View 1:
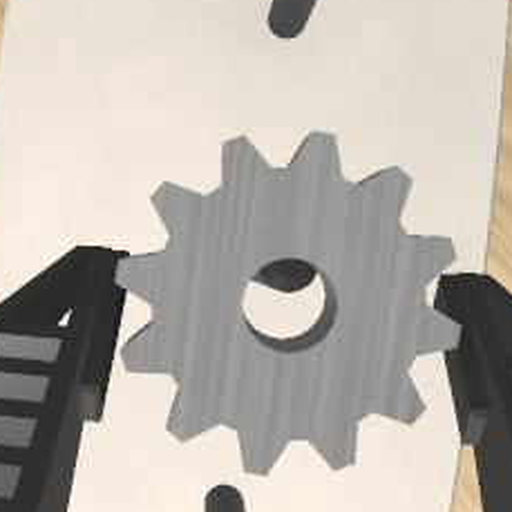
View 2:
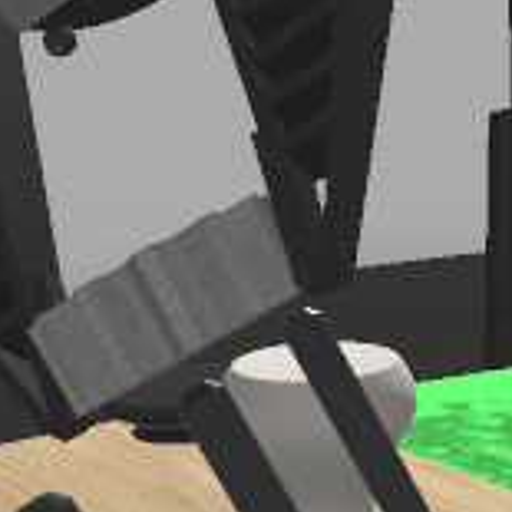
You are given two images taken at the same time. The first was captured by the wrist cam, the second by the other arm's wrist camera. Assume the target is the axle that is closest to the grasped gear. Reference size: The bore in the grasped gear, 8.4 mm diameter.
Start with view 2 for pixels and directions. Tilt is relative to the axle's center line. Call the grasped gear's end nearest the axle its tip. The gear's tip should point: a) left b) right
b
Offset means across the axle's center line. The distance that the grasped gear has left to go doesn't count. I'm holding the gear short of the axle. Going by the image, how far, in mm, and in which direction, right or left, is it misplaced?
2.1 mm, right
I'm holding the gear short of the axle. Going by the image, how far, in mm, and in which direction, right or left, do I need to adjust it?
2.1 mm, left
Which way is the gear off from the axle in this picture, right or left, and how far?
Right, 2.1 mm
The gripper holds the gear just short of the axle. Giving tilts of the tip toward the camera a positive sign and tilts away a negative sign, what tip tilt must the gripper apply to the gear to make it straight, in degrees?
-2°
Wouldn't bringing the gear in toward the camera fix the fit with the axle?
Yes
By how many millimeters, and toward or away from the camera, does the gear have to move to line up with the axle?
2.9 mm toward the camera.
